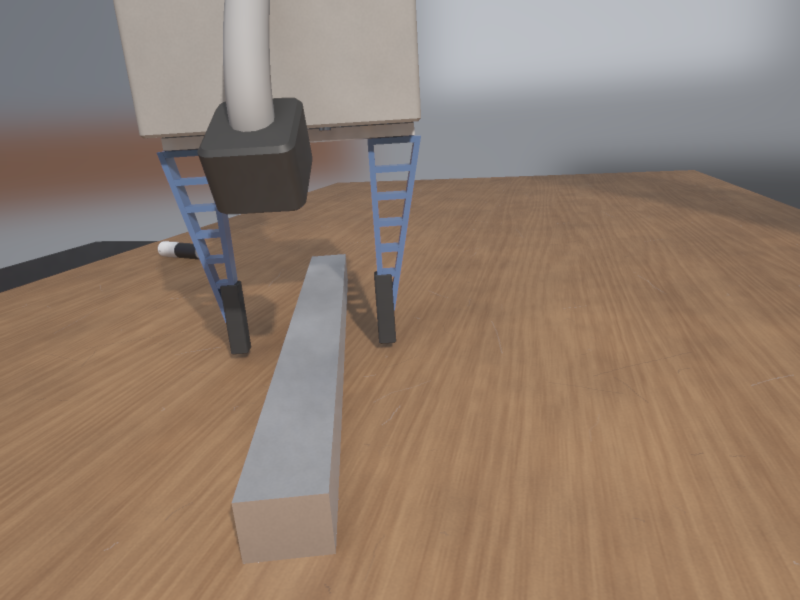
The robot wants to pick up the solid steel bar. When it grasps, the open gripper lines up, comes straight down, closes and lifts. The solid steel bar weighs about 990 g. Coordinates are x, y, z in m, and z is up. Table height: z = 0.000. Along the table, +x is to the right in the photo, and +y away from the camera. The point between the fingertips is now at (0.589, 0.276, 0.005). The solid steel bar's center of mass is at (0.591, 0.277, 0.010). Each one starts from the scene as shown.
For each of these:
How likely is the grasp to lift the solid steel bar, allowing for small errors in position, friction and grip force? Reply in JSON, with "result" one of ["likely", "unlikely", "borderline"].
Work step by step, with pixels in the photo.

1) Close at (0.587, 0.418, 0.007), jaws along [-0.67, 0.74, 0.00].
Open fingertips: (316, 263) and (367, 276)
Their height above the table: 0.007 m
Way in: clear.
The fingers overlap it by 0.012 m from their tips.
They only catch its edge, so the first finger pushes it aside.
Answer: {"result": "unlikely"}

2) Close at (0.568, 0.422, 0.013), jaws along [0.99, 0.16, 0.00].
Open fingertips: (270, 265) and (356, 257)
Their height above the table: 0.013 m
Way in: clear.
Between the pads: nothing. They close 0.008 m to the side of it.
Answer: {"result": "unlikely"}
